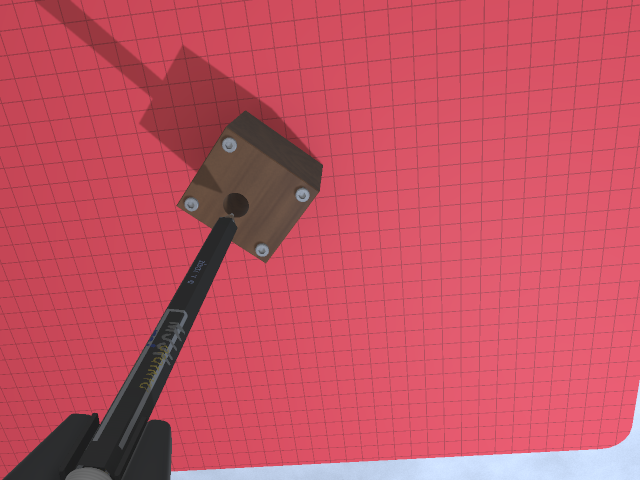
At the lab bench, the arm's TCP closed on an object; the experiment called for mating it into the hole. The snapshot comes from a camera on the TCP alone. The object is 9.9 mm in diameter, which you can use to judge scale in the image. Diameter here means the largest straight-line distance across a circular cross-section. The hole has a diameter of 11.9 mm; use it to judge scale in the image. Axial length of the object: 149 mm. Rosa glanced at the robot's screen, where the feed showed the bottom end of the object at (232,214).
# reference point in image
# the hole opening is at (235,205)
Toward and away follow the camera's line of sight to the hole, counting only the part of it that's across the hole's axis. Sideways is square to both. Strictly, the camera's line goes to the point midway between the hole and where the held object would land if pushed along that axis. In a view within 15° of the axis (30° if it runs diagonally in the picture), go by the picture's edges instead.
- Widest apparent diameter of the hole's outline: 26 px
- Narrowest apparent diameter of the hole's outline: 24 px
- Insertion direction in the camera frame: [0.04, -0.39, 0.92]
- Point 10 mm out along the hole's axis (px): (231,212)
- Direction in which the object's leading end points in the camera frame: [0.04, -0.44, 0.90]
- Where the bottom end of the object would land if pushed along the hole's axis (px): (237,206)

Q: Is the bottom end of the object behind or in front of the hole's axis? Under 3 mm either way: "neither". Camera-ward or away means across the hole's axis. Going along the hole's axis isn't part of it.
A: neither

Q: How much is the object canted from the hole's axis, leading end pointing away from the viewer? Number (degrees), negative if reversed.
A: -2.8

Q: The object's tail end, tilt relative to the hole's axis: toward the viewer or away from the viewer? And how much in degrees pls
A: Away, 2.8 degrees
